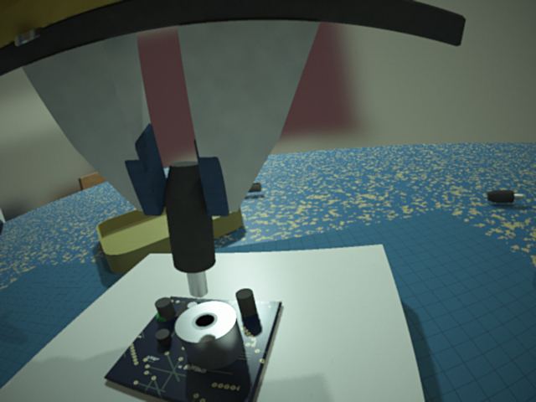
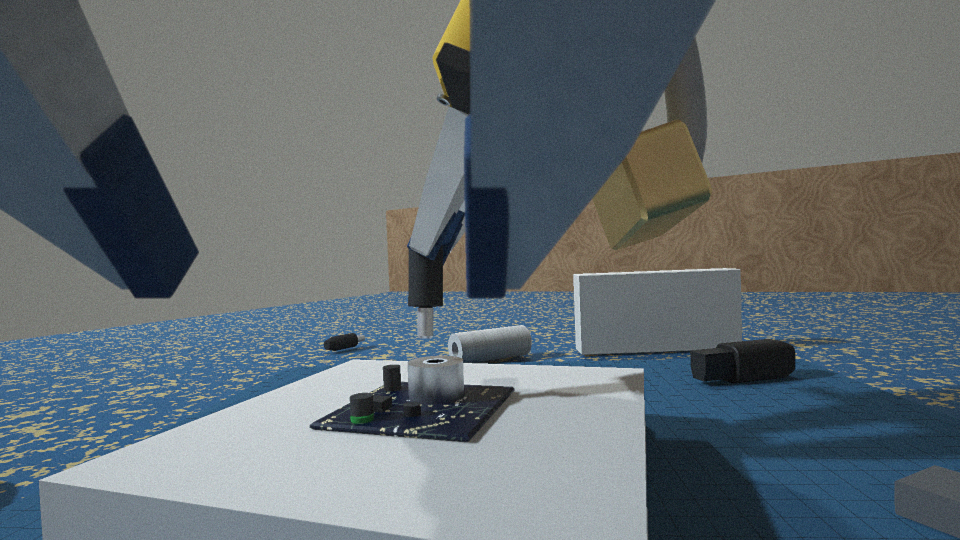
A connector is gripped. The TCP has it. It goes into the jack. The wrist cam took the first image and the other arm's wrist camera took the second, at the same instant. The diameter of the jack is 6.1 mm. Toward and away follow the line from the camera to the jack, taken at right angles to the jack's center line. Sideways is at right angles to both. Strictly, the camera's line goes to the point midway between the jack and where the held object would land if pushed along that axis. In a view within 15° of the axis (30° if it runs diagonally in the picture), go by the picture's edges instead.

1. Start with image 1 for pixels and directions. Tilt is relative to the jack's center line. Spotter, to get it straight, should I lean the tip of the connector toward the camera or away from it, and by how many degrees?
Toward the camera, 4°
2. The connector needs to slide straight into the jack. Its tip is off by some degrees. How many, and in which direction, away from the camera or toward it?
4 degrees, away from the camera.
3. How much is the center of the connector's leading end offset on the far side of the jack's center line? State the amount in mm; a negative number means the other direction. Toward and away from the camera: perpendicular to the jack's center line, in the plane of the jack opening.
2.8
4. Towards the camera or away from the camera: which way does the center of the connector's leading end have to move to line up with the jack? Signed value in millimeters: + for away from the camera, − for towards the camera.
-2.8
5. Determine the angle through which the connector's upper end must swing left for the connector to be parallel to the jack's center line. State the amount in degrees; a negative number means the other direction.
8
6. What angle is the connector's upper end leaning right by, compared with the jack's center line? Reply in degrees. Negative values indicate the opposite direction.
8
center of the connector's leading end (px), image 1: (199,294)
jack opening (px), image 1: (204,320)
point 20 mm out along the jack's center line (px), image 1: (185,263)
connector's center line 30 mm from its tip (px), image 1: (187,195)
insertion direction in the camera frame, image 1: [0.16, 0.95, 0.28]
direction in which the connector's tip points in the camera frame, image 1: [0.00, 0.95, 0.30]
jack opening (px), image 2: (435,361)
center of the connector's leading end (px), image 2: (425,338)
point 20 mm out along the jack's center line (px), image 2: (432,302)
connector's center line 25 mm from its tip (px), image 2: (425,265)
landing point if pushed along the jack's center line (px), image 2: (426,361)
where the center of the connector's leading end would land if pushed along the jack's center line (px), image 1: (206,314)
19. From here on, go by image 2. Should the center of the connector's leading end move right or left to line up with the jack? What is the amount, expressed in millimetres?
right, 3.0 mm
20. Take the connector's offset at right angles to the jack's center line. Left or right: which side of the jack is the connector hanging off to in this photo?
left
